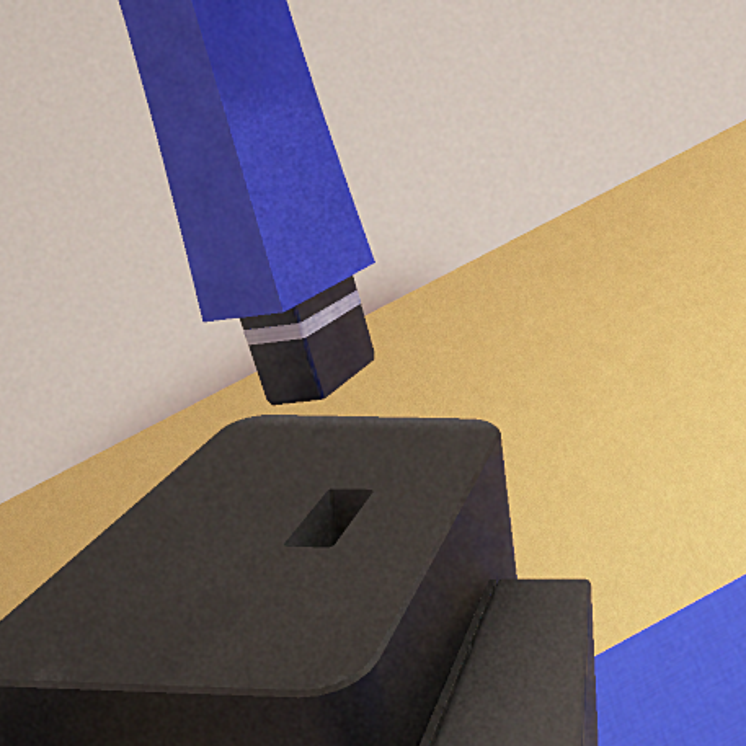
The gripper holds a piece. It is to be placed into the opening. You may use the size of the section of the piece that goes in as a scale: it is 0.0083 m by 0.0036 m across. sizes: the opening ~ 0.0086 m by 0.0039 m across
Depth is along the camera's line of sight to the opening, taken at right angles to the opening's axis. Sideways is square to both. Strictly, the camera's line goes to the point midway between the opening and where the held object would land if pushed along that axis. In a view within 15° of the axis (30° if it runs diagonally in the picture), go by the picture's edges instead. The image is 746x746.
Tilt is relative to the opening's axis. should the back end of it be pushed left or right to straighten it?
right

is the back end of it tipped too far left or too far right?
left

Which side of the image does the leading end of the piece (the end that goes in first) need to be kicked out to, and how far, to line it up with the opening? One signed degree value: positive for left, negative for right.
5°

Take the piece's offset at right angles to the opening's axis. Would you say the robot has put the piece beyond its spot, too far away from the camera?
No

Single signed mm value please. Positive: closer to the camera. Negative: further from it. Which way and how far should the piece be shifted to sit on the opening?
-10.2

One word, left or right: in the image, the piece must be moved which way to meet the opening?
left

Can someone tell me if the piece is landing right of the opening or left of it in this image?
It's landing right of it.

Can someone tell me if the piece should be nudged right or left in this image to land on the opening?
It should be nudged left.

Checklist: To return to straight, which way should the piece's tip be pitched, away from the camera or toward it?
The tip should be pitched 8° away from the camera.

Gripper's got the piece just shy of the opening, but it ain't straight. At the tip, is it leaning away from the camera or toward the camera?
Toward

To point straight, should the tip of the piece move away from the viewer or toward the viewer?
away
